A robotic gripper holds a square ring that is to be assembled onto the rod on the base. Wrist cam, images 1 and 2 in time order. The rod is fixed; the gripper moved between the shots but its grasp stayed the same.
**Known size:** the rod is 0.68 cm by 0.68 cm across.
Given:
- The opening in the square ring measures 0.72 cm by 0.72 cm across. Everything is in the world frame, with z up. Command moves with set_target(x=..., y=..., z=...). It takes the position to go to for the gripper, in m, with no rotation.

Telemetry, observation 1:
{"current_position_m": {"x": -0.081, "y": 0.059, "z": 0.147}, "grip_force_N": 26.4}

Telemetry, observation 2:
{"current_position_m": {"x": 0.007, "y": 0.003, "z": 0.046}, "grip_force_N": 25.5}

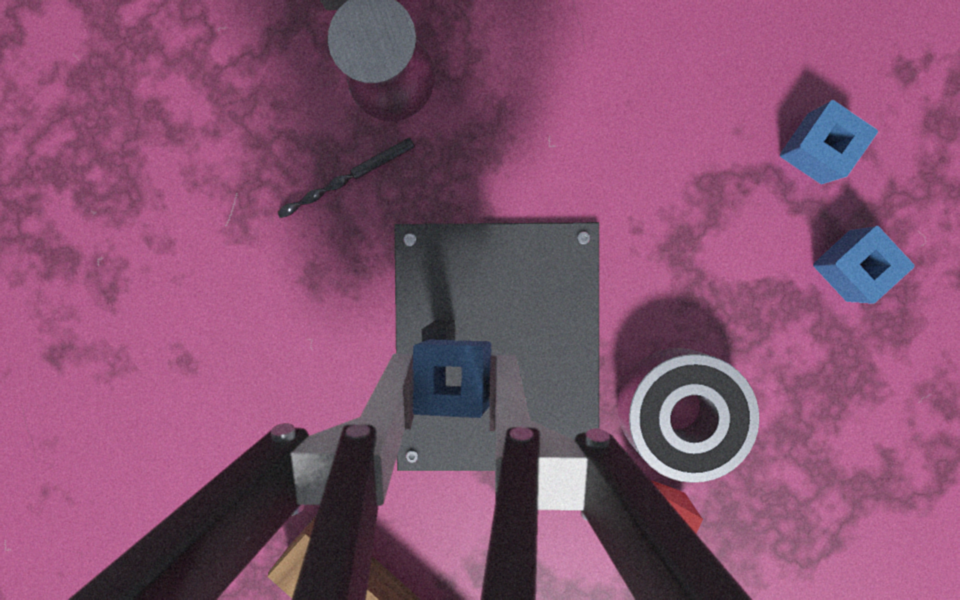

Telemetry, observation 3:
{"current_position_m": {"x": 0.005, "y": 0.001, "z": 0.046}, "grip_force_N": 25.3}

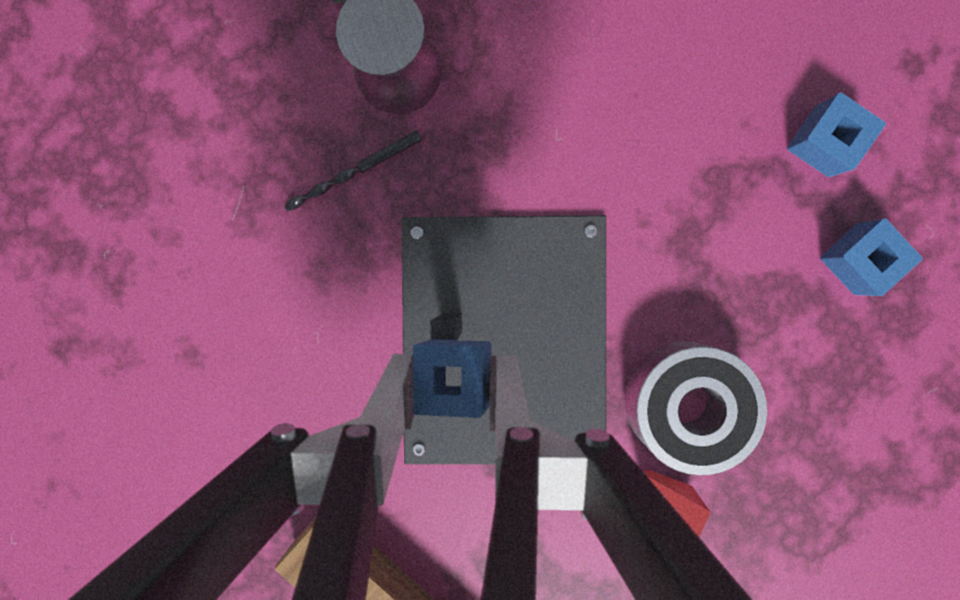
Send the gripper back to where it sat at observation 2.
set_target(x=0.007, y=0.003, z=0.046)

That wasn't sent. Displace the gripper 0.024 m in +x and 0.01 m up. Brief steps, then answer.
Now at {"x": 0.005, "y": 0.001, "z": 0.046}
Move by {"x": 0.024, "y": 0.000, "z": 0.010}
x: 0.005 + 0.024 = 0.029
y: 0.001 + 0.000 = 0.001
z: 0.046 + 0.010 = 0.056
So: set_target(x=0.029, y=0.001, z=0.056)

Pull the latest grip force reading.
25.3 N
